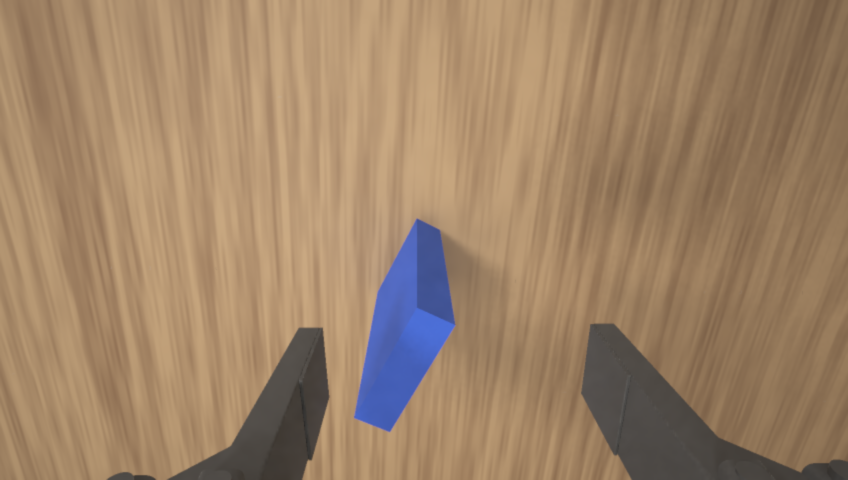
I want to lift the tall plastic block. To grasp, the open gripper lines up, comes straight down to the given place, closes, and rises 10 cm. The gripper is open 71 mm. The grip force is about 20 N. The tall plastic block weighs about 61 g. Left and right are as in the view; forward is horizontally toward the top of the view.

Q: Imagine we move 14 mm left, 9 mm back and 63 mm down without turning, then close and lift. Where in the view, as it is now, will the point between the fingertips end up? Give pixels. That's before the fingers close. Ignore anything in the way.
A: (409, 290)

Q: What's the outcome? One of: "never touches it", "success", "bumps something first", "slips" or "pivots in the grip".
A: success
